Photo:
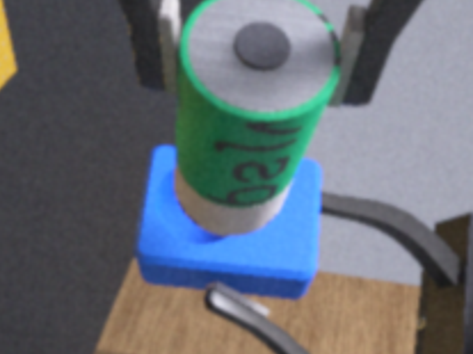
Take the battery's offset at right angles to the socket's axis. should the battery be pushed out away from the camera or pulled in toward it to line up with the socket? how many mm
pushed out away from the camera, 10.2 mm

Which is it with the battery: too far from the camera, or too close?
Too close to the camera, 10.2 mm.

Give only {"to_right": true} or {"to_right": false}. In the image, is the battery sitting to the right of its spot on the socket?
{"to_right": true}

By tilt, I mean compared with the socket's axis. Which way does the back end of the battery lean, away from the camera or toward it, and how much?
Toward the camera, 2 degrees.

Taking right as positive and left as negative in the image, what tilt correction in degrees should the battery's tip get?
4°

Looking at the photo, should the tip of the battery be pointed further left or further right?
It should be pointed further right.
